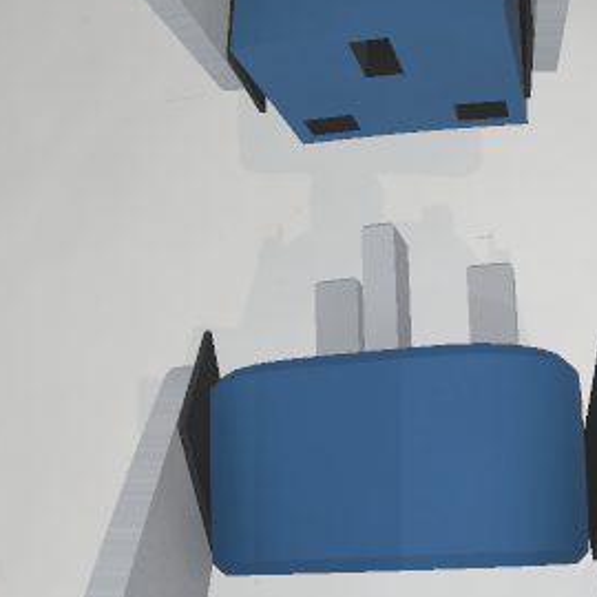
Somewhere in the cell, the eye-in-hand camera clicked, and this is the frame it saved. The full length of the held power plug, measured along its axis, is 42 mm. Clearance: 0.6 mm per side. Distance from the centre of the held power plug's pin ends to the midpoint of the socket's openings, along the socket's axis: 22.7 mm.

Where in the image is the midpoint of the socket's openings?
[390, 86]
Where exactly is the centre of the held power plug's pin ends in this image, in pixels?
[398, 252]
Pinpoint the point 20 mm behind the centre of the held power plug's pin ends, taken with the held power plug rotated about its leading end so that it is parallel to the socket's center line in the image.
[398, 399]
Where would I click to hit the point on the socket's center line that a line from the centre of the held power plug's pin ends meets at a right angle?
[389, 239]
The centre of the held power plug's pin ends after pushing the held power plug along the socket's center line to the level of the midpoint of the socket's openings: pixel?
[399, 104]
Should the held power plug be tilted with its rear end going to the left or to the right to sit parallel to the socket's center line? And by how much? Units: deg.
2° left
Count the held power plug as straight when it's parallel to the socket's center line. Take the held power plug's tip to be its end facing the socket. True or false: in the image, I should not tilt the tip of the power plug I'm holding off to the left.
True
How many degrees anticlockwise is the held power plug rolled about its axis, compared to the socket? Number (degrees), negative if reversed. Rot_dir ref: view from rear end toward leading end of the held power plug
0
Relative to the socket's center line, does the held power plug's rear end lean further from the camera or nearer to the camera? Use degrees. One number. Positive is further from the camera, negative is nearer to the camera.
-1
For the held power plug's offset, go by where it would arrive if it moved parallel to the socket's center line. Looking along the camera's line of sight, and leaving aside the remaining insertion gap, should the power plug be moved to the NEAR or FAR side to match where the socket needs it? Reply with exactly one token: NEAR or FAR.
NEAR
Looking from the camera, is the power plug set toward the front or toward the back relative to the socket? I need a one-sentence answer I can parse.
It is set toward the back.
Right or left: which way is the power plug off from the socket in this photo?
It's off to the right.
